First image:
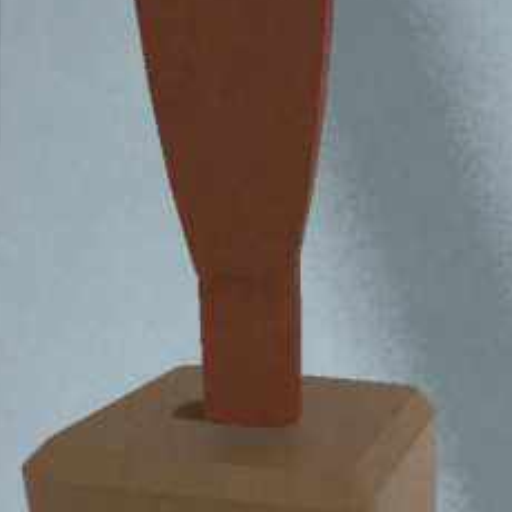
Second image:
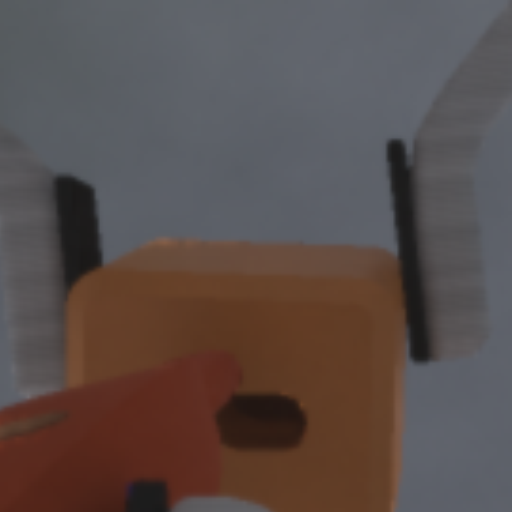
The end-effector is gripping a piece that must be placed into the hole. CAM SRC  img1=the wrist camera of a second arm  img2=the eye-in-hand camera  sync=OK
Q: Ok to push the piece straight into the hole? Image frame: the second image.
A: No. Swing the piece's tail end 2 degrees right, pivoting on its leading end. Turn it 16 degrees clockwise, as seen from its tail end. Move the piece 5 mm right and 4 mm toward the bottom of the picture. Then slide it straight in.
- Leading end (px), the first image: (253, 417)
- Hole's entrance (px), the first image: (220, 411)
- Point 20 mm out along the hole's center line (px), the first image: (200, 168)
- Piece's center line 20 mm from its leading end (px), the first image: (246, 160)
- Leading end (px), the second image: (199, 378)
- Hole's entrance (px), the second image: (258, 422)
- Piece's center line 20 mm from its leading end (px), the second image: (140, 430)
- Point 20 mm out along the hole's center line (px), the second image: (221, 482)
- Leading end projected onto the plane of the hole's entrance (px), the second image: (201, 375)
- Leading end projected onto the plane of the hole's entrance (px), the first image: (254, 432)
